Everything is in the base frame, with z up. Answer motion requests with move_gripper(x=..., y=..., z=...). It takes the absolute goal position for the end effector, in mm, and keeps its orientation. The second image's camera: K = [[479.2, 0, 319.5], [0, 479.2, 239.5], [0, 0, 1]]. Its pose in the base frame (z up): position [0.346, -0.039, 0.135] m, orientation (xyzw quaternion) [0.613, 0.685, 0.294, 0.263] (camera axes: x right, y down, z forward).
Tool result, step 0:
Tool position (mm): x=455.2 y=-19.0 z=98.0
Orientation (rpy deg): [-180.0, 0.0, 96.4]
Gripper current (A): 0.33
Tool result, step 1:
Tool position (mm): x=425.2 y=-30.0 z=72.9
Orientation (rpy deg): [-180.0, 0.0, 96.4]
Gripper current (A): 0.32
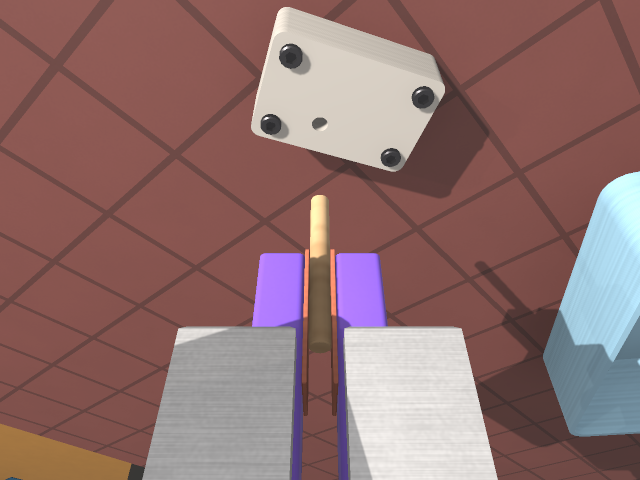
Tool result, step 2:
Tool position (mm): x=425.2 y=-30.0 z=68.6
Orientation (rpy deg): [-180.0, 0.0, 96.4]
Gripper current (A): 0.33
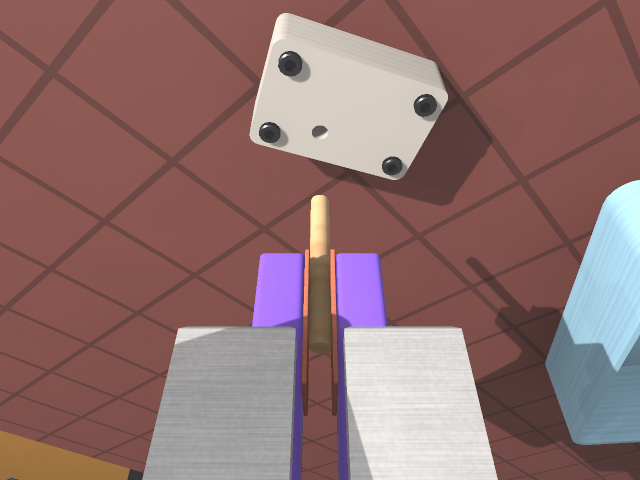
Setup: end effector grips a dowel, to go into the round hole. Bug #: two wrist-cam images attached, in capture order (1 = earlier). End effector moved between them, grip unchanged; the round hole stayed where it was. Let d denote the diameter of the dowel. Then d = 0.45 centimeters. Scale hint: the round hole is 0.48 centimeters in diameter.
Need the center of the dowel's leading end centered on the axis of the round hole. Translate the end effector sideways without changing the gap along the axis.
move_gripper(x=425.2, y=-30.0, z=68.6)
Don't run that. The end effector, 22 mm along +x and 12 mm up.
move_gripper(x=447.2, y=-30.0, z=80.6)
